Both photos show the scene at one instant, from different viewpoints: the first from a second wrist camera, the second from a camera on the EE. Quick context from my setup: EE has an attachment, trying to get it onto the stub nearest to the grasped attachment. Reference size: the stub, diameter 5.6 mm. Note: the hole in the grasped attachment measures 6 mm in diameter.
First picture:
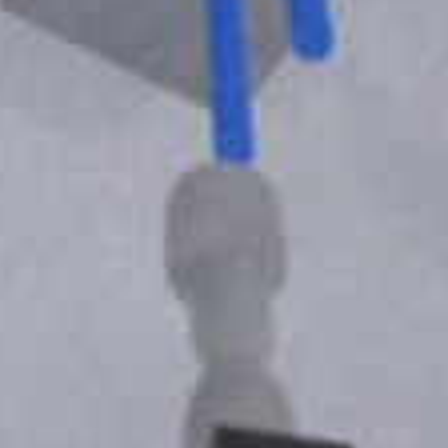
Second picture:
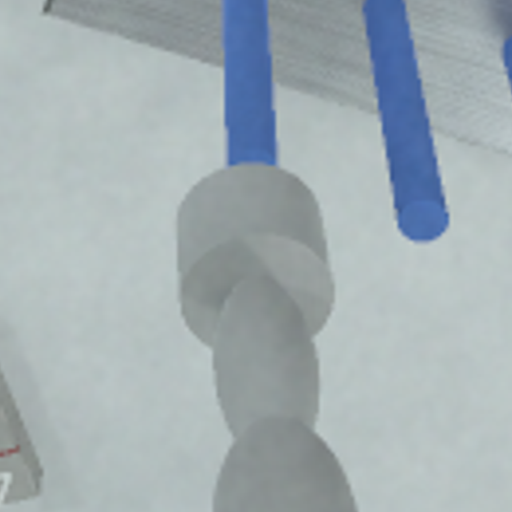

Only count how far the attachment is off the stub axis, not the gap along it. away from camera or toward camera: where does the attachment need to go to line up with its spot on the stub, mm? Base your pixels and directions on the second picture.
away from camera, 1.9 mm
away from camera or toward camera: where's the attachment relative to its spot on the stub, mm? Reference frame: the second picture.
toward camera, 1.9 mm
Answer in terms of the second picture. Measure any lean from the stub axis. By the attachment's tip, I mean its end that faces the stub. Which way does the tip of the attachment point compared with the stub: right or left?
Left
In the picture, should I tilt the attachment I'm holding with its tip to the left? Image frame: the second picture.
No
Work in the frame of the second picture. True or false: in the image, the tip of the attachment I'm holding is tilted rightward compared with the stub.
False
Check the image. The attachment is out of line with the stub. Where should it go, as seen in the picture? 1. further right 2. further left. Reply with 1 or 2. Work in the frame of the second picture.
1
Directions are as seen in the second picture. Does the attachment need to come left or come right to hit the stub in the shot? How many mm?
Right, 0.7 mm
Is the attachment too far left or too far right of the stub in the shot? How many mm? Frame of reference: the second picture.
Left, 0.7 mm
